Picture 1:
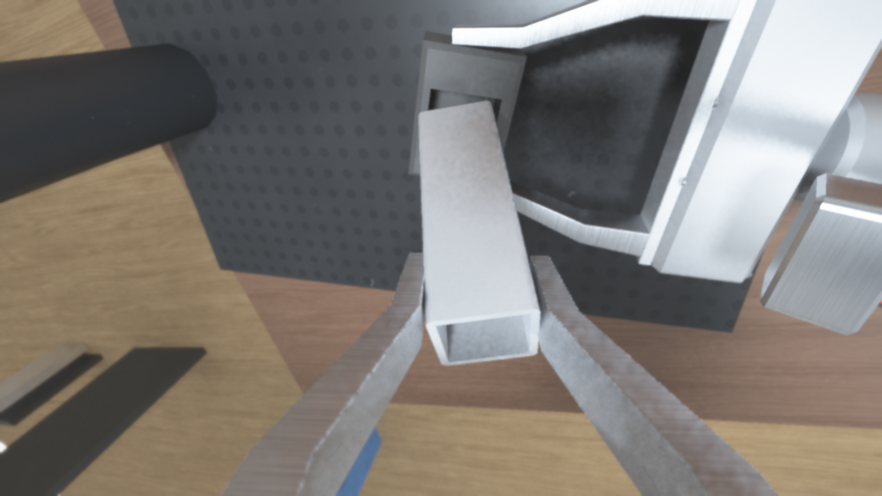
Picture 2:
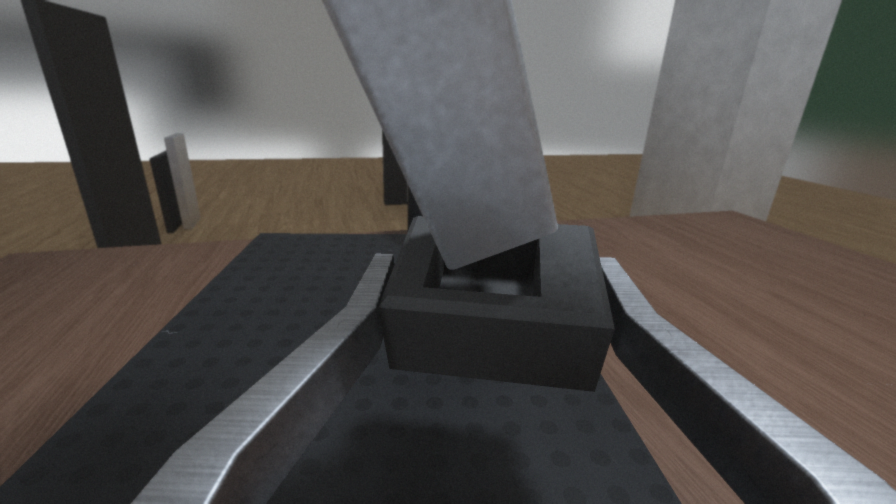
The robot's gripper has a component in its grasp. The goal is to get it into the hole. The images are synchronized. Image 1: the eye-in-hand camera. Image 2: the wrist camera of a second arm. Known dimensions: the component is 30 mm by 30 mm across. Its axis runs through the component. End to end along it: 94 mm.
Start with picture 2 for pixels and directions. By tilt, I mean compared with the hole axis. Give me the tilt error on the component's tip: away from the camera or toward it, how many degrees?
Away from the camera, 5°

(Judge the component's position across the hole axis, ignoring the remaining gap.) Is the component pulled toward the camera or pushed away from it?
pushed

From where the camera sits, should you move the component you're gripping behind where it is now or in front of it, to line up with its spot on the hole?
In front

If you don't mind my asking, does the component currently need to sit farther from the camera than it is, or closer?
closer

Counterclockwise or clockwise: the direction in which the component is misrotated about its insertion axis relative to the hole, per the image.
counterclockwise

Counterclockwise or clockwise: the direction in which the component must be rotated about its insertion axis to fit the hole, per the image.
clockwise

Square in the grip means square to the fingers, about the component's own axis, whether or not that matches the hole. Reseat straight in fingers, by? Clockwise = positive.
+9°

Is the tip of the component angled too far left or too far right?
Too far right

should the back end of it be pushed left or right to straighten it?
right

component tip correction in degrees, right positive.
-16

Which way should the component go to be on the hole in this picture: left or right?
left

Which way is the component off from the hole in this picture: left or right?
right
